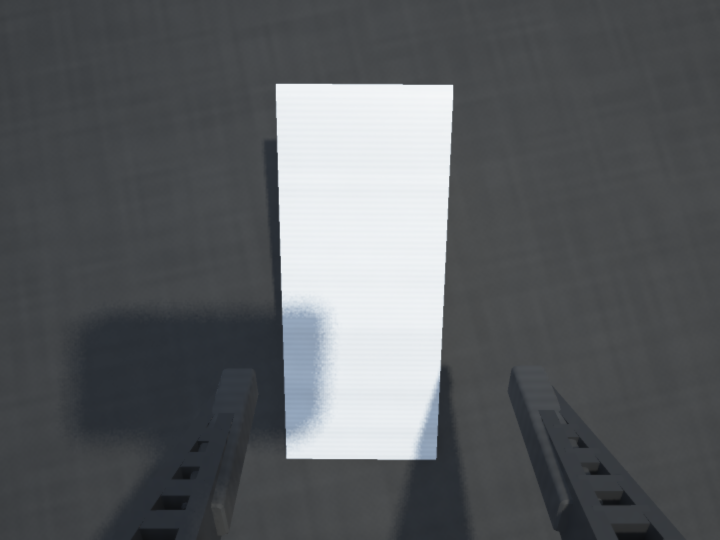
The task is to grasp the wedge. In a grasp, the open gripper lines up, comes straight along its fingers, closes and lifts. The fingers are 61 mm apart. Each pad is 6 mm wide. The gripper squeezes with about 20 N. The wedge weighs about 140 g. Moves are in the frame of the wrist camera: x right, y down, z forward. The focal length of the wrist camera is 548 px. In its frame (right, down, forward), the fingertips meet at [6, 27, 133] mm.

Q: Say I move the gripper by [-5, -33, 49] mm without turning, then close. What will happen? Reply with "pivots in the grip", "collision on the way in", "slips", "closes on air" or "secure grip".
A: secure grip

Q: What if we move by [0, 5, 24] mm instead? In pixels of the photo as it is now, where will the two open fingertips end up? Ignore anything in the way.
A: [273, 381] and [485, 378]
